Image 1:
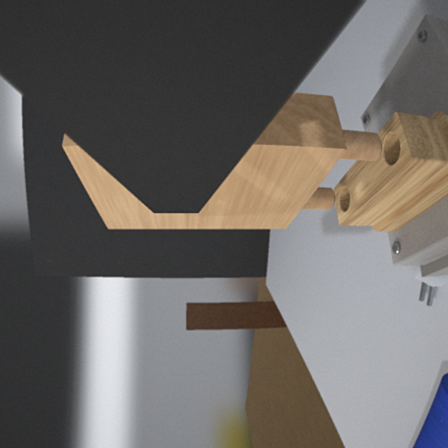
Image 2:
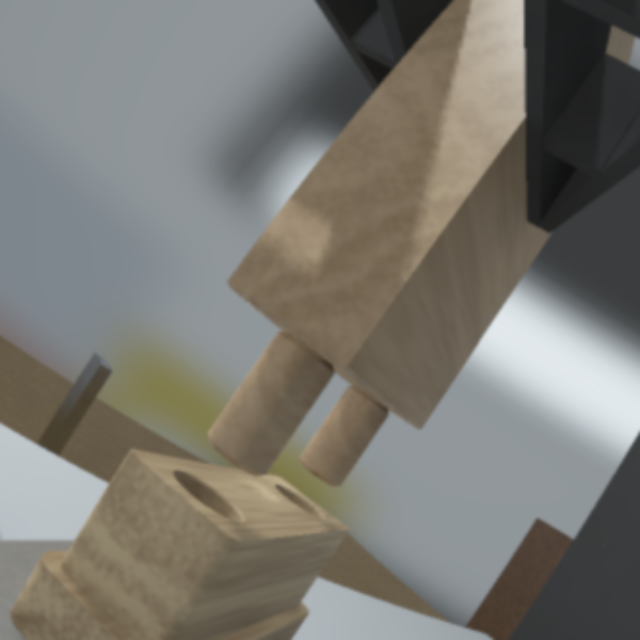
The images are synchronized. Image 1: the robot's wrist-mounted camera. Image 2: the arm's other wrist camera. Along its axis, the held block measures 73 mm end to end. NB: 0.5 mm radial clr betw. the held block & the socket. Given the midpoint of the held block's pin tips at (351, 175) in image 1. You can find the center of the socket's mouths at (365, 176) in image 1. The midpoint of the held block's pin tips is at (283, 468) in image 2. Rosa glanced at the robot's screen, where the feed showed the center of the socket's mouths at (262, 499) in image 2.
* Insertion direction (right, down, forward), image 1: [1.00, 0.00, 0.00]
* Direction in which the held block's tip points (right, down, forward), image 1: [1.00, 0.00, 0.00]
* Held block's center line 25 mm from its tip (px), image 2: (396, 303)
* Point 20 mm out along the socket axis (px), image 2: (352, 367)
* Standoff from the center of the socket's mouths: 0.47 cm
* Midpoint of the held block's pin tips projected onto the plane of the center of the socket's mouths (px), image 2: (262, 499)
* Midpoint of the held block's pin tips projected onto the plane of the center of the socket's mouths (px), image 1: (365, 176)

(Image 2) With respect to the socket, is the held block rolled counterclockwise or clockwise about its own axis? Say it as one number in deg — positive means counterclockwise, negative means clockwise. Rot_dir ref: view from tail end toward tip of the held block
0.0

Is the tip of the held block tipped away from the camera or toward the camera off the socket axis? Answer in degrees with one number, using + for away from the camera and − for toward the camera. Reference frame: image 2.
0.0

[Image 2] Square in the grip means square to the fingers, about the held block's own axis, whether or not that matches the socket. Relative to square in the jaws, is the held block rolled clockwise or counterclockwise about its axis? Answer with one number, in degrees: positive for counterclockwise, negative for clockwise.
0.0
